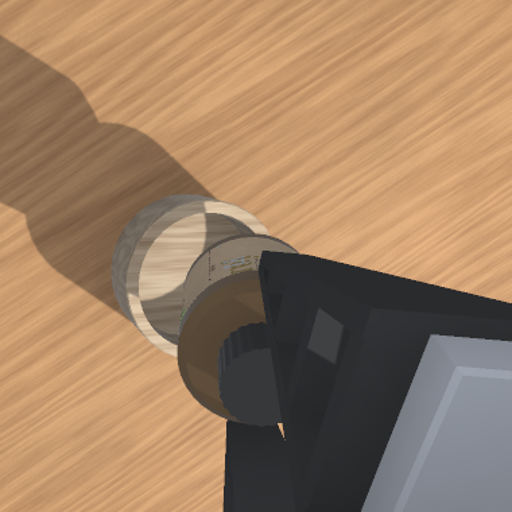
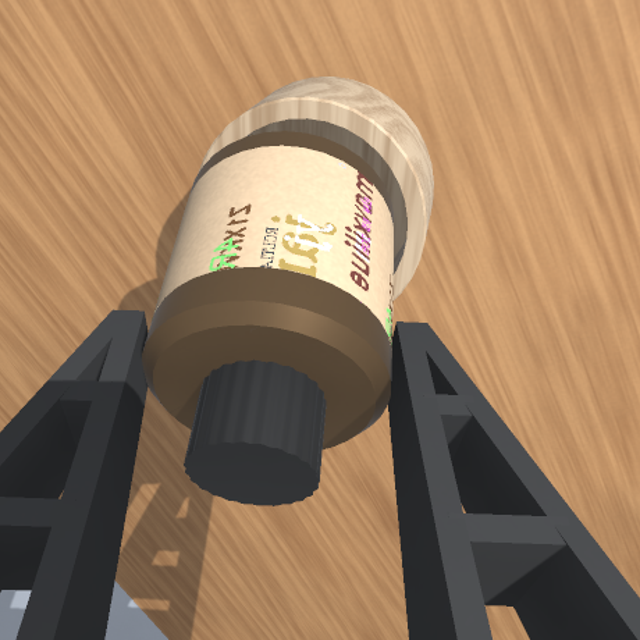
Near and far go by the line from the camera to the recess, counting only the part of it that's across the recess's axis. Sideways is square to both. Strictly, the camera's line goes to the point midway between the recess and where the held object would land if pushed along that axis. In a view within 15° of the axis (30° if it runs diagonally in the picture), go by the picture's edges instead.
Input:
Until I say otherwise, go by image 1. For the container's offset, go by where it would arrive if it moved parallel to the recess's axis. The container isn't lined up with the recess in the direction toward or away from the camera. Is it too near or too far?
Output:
Too far

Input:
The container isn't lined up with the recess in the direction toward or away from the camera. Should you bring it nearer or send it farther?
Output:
Nearer

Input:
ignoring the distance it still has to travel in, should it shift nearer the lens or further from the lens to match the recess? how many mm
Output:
nearer the lens, 6 mm

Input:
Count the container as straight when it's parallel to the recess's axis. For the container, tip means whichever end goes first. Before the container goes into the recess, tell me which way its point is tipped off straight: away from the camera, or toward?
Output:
Away

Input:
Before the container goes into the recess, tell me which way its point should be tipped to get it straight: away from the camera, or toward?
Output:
Toward

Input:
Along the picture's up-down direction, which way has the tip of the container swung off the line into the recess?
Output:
Upward

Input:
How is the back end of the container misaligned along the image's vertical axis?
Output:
Tilted down

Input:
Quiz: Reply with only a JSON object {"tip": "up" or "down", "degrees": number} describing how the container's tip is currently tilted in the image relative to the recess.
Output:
{"tip": "up", "degrees": 16.6}
